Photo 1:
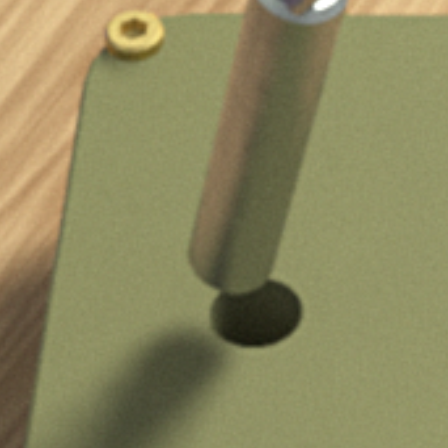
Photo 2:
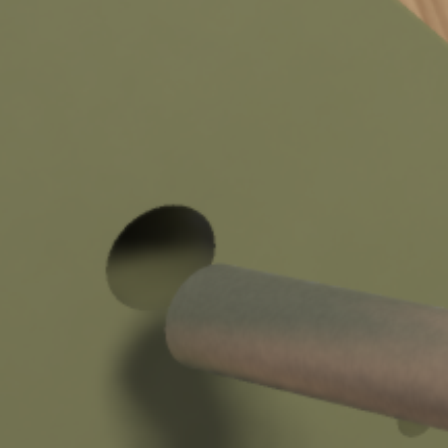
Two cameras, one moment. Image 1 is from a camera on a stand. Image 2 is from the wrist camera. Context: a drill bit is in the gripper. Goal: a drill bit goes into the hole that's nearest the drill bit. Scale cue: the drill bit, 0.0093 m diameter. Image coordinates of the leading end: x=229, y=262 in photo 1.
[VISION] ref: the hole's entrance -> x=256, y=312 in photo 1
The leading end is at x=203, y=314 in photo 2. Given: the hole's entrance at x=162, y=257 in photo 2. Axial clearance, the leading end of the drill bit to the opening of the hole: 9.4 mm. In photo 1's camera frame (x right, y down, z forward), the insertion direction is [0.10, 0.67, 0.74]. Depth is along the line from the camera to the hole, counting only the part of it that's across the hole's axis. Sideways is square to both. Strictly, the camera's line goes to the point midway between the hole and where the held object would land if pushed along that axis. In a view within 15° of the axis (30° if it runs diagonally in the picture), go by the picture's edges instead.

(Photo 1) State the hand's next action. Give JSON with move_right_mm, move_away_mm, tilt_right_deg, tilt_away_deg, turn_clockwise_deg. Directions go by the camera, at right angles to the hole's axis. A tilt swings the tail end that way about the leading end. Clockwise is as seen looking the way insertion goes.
{"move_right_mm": 2.2, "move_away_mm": 0.9, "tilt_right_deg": -12, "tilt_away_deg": 8, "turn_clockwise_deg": 0}
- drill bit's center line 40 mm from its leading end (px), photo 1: x=291, y=22
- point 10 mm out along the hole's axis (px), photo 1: x=249, y=249
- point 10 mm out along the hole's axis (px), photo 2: x=211, y=290
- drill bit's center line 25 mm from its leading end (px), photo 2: x=406, y=359
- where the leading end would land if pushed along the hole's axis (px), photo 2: x=157, y=282
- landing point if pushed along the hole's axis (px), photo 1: x=236, y=321
